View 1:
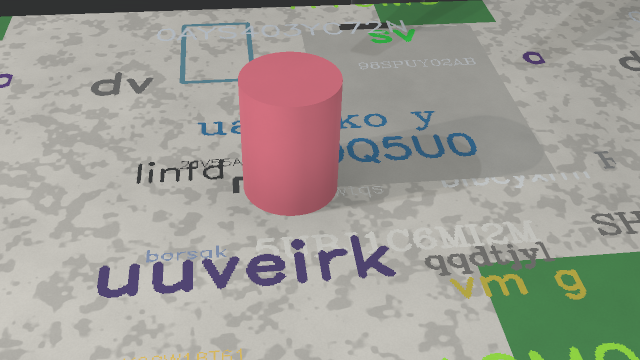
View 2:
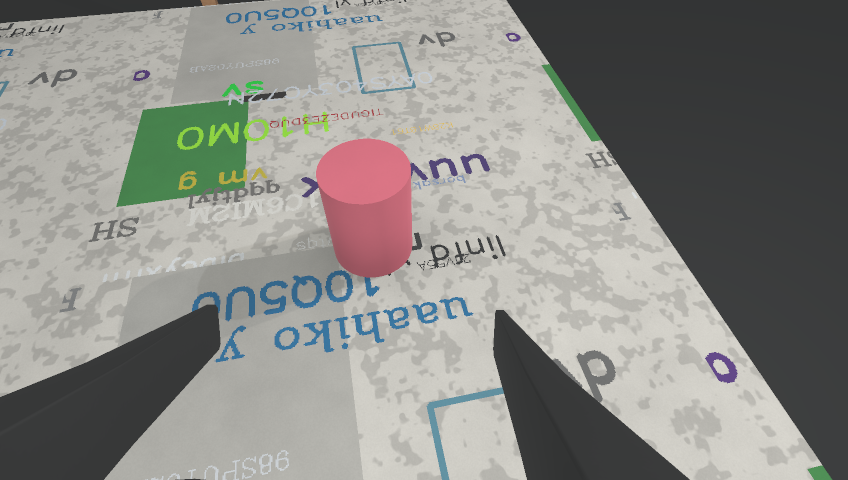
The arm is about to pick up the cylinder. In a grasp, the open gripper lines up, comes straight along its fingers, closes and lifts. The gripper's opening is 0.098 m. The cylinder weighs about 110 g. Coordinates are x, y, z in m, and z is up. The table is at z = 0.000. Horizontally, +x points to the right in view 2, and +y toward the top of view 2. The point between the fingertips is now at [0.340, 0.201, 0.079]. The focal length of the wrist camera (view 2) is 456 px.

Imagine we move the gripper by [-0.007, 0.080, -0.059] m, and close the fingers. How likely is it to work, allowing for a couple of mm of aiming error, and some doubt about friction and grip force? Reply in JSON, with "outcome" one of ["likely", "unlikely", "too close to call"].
{"outcome": "too close to call"}

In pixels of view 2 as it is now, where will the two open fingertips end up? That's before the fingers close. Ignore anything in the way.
[282, 247] and [455, 250]

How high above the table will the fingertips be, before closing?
0.019 m
